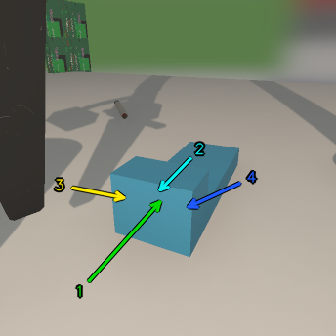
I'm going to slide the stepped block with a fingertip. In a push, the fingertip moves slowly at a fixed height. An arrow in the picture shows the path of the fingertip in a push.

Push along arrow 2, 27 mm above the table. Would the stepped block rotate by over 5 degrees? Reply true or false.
false
